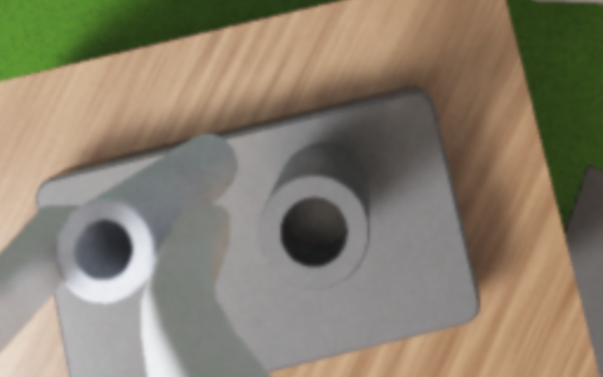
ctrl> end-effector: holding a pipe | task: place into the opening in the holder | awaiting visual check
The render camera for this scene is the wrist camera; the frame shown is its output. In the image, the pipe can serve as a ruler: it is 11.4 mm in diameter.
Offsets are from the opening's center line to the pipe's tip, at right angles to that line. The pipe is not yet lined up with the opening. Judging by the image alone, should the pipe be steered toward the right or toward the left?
Toward the right
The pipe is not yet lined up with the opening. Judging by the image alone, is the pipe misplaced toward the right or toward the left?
Toward the left
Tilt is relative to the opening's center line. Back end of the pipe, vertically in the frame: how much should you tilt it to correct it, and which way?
2°, down
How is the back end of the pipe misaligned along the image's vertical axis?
Tilted up
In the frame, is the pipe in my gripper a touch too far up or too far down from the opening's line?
up
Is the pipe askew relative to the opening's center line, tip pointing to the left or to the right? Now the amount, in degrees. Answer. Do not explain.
0°
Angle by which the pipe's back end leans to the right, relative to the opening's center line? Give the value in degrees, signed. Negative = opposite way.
0
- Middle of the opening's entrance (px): (314, 232)
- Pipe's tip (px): (207, 165)
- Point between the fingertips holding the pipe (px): (136, 224)
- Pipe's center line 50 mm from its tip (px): (152, 210)
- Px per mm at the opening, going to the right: 5.3
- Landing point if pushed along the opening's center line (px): (211, 161)
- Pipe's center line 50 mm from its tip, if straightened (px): (154, 222)
